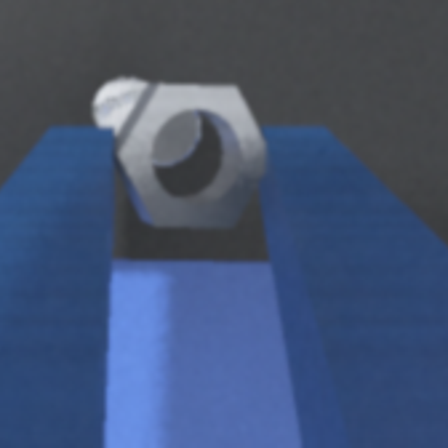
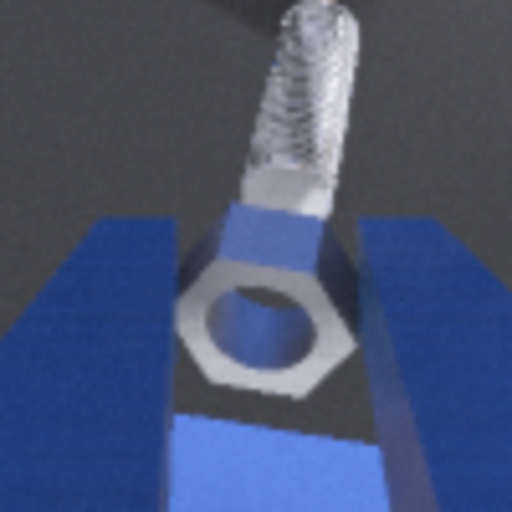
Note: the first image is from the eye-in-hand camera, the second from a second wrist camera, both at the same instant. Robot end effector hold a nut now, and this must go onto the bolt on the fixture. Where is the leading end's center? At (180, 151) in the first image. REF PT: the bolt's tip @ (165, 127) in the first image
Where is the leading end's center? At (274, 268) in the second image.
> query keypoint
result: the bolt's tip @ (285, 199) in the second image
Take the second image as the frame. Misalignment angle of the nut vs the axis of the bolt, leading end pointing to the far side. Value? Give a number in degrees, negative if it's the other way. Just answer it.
-3
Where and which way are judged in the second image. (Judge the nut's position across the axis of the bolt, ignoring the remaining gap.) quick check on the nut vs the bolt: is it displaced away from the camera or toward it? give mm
toward the camera, 1 mm
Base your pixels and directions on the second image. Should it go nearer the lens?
No
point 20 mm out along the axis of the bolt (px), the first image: (222, 152)
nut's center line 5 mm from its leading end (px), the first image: (196, 155)
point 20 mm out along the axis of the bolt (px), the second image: (237, 428)
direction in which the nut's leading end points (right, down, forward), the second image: [0.19, -0.46, 0.87]
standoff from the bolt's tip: 8 mm
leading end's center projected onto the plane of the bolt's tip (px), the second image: (291, 186)
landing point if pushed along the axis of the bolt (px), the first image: (160, 141)
